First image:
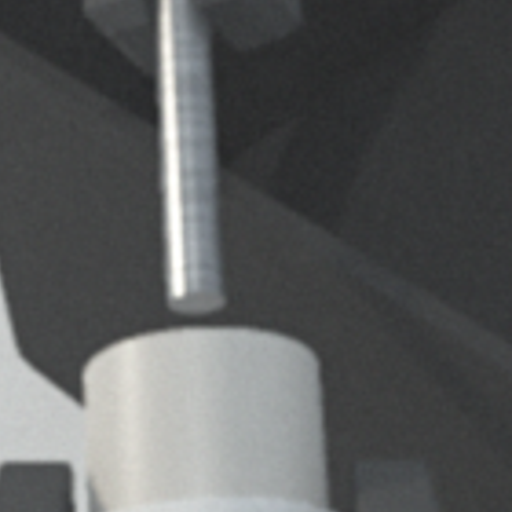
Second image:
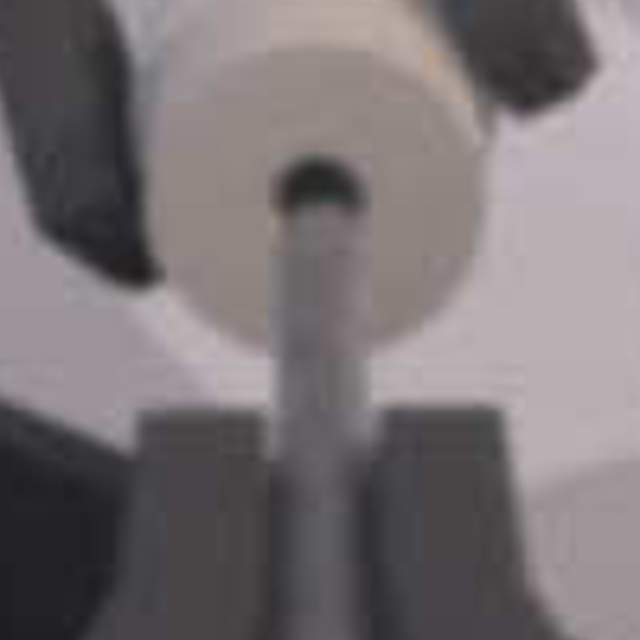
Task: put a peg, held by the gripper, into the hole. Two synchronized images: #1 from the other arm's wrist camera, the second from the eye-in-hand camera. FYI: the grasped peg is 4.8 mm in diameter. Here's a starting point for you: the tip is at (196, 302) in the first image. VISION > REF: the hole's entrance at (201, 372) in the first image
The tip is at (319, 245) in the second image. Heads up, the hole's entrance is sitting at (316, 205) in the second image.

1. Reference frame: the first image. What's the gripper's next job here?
It's lined up and straight, so slide it straight in.
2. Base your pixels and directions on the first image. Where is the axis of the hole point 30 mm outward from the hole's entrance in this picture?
(186, 58)
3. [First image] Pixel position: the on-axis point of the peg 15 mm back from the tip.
(188, 143)
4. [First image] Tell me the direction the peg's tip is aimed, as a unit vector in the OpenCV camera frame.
[0.05, 0.89, -0.44]
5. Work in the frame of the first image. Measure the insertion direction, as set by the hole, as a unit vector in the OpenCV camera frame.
[0.05, 0.89, -0.45]
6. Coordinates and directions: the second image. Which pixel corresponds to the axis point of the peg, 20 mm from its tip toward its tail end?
(321, 400)
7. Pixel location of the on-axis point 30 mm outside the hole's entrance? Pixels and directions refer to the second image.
(319, 437)
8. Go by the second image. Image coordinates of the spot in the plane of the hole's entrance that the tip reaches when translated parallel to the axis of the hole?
(318, 203)
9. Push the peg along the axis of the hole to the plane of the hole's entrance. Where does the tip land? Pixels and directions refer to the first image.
(199, 372)
